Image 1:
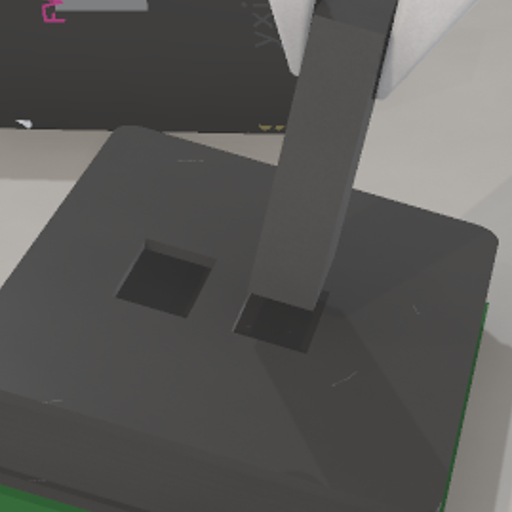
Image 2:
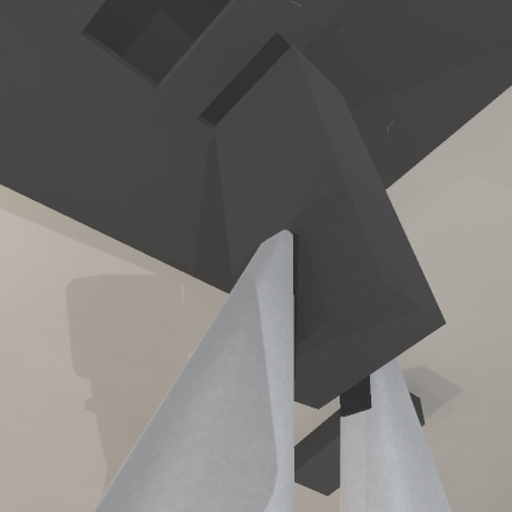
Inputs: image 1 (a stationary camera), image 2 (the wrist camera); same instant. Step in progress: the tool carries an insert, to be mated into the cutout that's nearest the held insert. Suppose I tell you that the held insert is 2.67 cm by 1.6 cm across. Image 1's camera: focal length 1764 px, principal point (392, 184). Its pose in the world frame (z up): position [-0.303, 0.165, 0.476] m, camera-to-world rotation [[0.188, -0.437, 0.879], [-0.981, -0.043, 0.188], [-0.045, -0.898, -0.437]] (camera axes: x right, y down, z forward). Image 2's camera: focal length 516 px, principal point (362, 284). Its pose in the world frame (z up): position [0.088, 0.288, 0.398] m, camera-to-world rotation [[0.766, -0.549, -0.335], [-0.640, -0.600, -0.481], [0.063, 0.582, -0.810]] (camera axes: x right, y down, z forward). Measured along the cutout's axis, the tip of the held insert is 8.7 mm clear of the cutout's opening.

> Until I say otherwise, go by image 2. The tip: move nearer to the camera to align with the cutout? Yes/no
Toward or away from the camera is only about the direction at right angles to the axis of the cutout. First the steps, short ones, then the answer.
Image 2: tip at (277, 109), cutout at (263, 101)
Image 1: tip at (291, 273), cutout at (281, 311)
Let g be the gap along the axis, d the offset away from image 2's camera, and s the offset to the right in image 2
s ≈ 2.9 mm
In image 2 it looks 2.3 mm out along the axis: 0.47 g + 0.88 d - 0.02 s = 2.3
In image 1 it looks 9.2 mm out along the axis: 0.84 g - 0.33 d + 0.42 s = 9.2
Solving: g = 8.7 mm, d = -2.0 mm
Answer: No

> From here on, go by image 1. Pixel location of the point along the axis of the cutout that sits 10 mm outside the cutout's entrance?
(290, 276)

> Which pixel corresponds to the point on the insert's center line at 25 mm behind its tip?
(314, 184)

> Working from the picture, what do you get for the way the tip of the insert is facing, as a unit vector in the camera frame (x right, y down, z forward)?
[-0.23, 0.85, 0.46]

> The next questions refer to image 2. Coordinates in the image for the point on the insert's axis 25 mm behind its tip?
(294, 169)

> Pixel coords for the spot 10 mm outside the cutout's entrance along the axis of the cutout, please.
(269, 122)

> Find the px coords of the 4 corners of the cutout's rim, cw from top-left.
(276, 32), (329, 84), (253, 159), (196, 118)

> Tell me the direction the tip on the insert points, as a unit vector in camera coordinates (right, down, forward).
[-0.25, -0.72, 0.65]

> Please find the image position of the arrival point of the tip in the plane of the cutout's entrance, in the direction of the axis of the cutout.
(272, 91)

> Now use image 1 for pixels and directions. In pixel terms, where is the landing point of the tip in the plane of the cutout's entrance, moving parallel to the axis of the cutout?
(284, 303)
